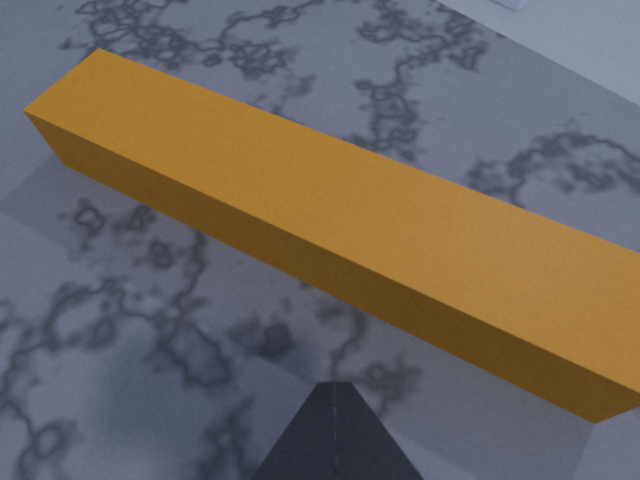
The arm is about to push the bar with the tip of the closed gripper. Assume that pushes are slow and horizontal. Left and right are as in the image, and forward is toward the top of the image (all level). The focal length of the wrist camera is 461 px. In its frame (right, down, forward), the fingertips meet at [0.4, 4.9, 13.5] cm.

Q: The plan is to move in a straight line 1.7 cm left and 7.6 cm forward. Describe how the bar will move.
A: It slides along with almost no turn.

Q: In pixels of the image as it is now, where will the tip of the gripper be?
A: [286, 199]

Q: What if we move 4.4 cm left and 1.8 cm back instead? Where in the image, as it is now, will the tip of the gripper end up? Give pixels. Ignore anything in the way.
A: [177, 476]
